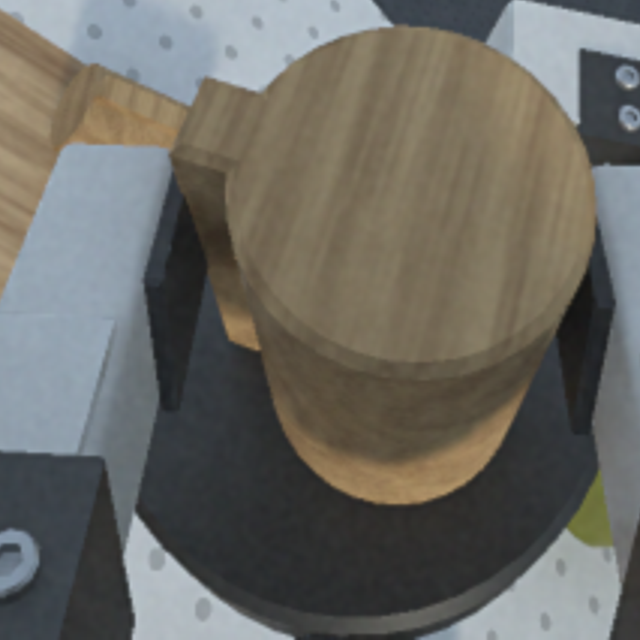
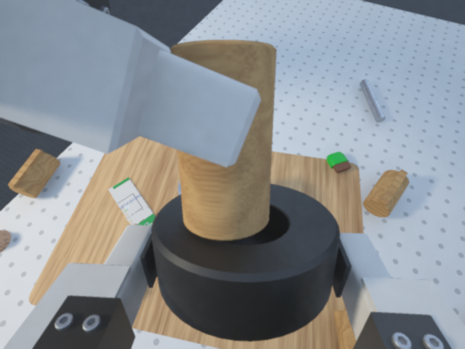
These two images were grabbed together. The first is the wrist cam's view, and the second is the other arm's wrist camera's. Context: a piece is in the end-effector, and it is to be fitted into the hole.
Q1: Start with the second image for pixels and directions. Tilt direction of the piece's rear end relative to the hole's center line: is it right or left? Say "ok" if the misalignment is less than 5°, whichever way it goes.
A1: ok

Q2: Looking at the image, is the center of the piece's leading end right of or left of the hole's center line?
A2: Left

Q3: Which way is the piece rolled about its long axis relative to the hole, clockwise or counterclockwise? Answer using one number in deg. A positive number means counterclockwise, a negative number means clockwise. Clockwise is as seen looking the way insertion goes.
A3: -16

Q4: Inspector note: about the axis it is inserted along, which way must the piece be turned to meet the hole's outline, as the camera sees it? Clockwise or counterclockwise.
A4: counterclockwise
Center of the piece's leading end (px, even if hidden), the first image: (392,365)
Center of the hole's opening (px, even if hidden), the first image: (390,308)
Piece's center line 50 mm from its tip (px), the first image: (406,219)
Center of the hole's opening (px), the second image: (246,218)
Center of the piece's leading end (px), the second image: (226,217)
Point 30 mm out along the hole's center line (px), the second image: (247,144)
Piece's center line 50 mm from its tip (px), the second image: (223,80)
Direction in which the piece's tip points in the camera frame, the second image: [0.01, 0.94, 0.34]
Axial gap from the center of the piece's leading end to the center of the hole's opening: 1.1 mm
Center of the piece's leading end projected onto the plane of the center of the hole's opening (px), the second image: (226,219)
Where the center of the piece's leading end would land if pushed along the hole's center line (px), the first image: (392,367)
